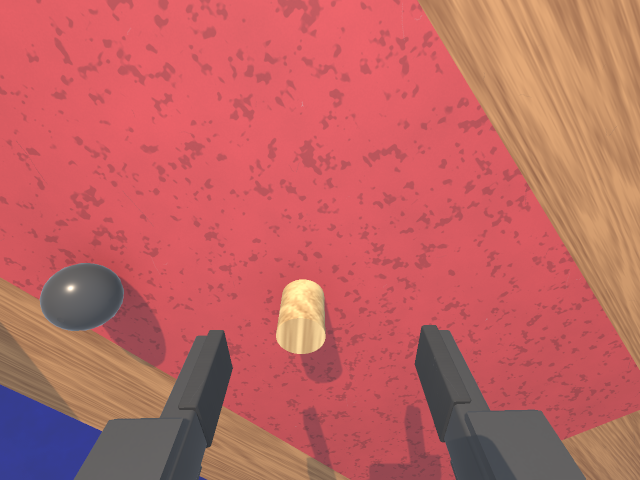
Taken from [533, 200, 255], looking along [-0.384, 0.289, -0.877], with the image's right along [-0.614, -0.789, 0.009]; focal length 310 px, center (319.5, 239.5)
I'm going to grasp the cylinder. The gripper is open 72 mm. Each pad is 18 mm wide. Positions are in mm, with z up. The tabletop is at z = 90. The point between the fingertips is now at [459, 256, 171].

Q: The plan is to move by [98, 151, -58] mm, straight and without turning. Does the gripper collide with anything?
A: Yes
